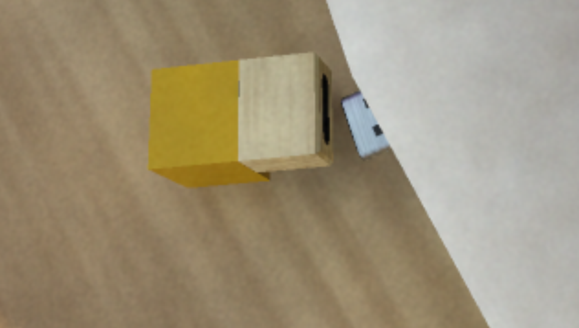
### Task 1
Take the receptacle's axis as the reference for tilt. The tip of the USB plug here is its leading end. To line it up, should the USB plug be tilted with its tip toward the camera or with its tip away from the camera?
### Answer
Tilt it 3° with its tip toward the camera.
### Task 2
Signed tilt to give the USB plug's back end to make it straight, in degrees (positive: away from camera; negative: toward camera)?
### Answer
+3°
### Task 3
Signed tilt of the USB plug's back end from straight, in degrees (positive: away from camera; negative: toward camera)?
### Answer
-3°
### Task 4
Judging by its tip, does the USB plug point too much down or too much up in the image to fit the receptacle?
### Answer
down
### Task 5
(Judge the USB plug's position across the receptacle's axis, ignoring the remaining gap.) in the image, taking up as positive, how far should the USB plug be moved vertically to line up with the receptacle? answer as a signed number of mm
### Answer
+3 mm
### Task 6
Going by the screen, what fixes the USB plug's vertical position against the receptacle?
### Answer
Bring it higher
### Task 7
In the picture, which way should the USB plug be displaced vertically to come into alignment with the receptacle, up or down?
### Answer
Up
